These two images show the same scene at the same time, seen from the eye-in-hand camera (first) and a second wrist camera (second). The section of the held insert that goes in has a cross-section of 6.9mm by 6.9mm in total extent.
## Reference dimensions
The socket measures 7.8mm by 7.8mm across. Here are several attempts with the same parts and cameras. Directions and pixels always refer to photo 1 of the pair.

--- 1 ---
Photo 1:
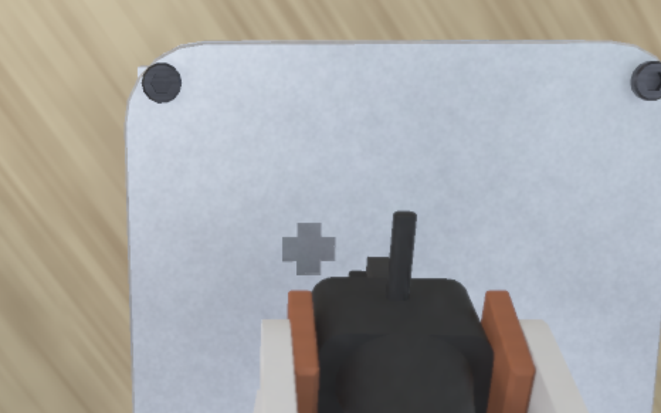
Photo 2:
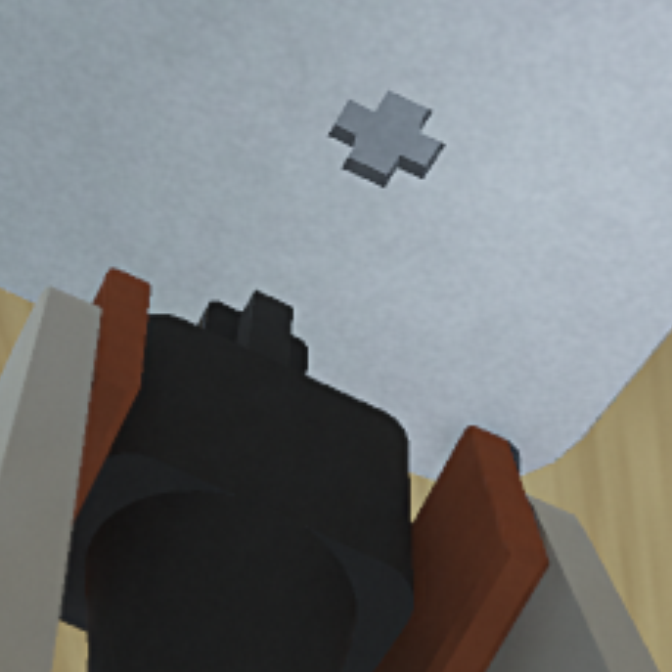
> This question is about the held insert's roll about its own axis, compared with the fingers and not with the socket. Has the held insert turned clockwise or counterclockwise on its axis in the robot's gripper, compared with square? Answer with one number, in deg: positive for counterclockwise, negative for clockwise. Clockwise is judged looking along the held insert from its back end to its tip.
-1
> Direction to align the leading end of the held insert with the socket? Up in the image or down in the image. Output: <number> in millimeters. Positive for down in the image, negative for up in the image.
1.1
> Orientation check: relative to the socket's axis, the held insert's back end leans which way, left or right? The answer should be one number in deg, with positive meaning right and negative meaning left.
-2
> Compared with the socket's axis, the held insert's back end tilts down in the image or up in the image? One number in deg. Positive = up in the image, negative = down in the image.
-11

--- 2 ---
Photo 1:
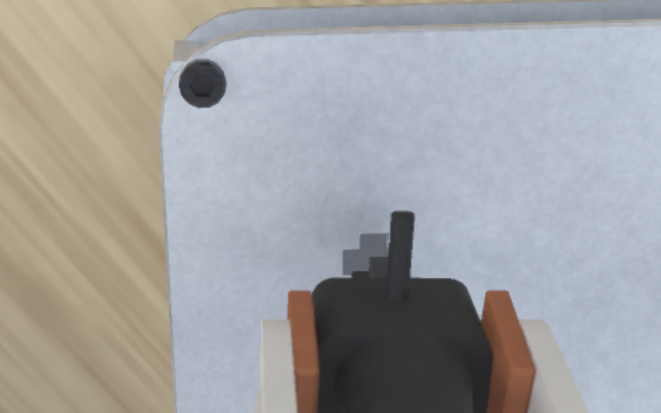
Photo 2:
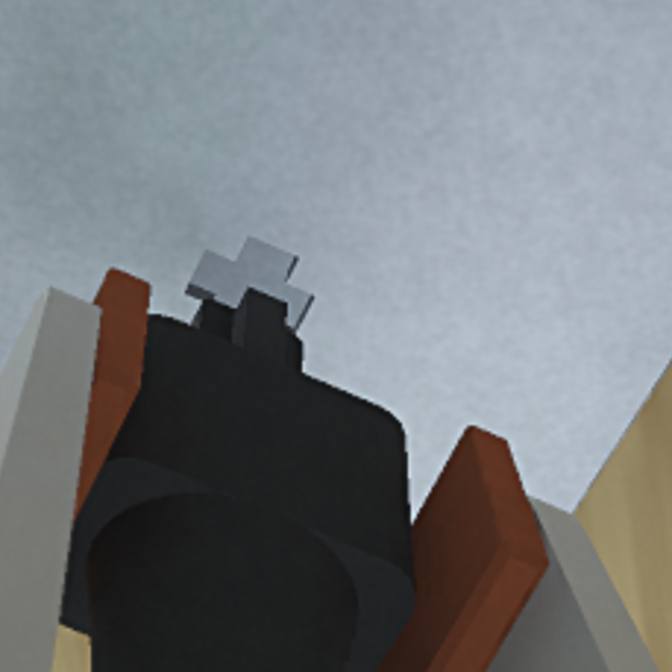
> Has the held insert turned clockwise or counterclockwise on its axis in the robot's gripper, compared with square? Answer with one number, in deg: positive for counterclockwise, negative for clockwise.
0
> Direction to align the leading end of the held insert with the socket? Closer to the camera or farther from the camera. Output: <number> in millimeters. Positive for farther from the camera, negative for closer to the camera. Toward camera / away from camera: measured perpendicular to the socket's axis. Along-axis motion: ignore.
-0.1
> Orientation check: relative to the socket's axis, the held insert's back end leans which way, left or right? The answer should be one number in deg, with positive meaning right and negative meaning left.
-2
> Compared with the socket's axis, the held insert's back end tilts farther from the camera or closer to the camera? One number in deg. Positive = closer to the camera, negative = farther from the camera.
2

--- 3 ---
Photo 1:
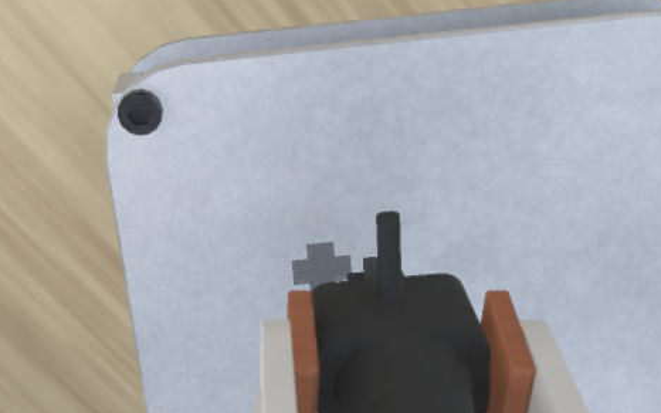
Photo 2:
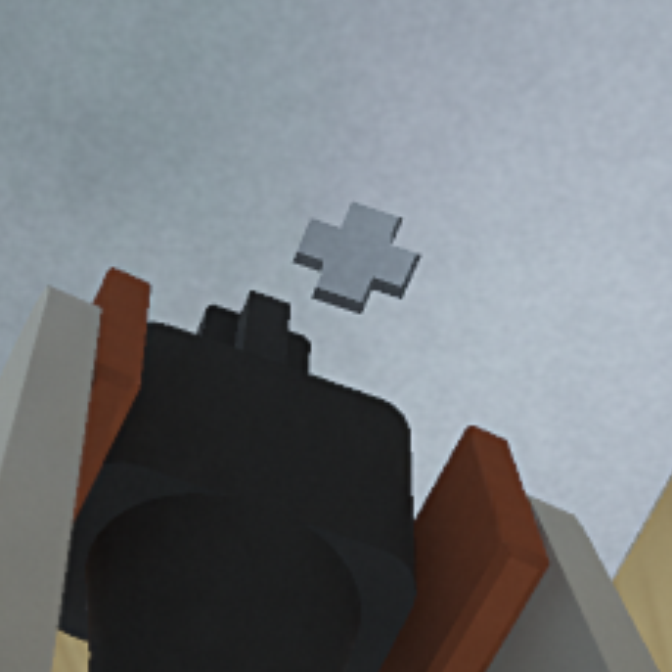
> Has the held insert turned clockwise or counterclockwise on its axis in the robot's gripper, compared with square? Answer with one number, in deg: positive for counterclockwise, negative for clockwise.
5
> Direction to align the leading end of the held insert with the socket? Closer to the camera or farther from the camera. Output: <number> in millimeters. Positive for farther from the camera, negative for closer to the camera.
1.6
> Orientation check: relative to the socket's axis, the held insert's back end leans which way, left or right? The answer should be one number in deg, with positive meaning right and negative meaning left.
0
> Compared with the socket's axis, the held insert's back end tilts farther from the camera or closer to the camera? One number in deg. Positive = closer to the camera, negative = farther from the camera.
0
